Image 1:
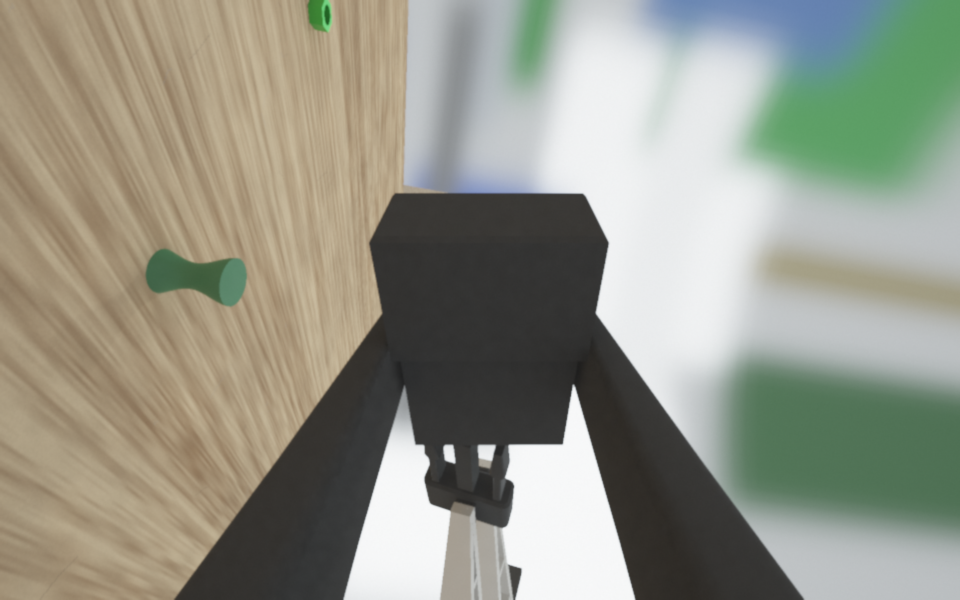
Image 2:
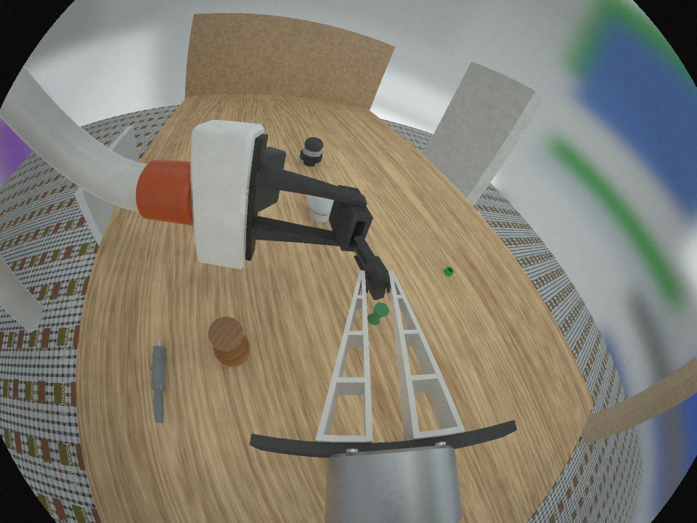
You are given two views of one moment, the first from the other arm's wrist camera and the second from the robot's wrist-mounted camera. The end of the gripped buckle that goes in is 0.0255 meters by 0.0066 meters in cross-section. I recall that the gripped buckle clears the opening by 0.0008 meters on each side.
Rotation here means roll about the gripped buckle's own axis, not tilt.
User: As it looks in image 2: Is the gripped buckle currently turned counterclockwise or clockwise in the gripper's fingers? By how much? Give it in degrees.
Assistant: 1.1° clockwise
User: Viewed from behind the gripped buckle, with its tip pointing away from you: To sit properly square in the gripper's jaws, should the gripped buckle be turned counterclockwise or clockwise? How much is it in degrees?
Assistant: 1.1° counterclockwise
